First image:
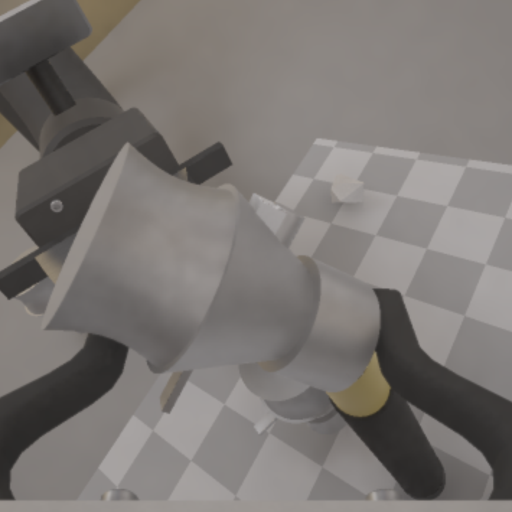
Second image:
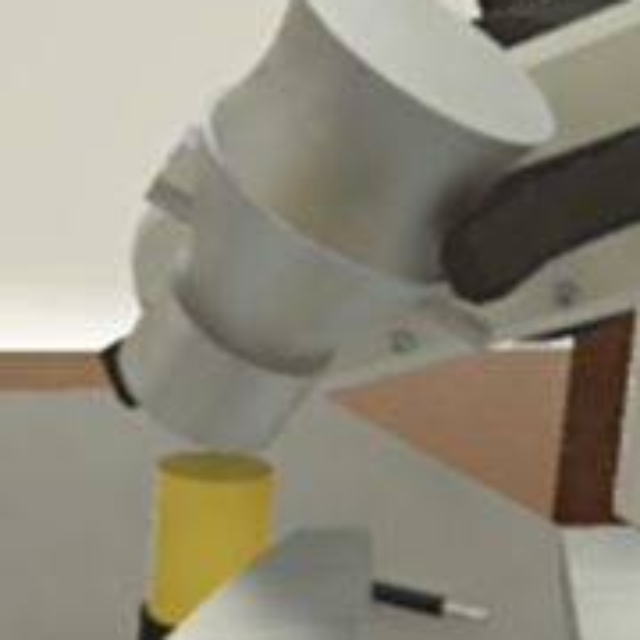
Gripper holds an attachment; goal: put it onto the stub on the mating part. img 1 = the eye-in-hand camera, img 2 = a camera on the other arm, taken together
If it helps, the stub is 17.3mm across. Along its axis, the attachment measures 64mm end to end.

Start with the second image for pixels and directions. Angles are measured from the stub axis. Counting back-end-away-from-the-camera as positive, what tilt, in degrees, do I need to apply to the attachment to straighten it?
26 degrees

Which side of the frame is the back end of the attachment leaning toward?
Right

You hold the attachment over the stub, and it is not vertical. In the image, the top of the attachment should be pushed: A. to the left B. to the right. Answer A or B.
A

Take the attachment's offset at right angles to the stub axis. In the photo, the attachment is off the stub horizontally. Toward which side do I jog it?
The right side

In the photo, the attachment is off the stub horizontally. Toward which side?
The left side

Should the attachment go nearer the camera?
Yes

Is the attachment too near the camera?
No

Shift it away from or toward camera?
Toward
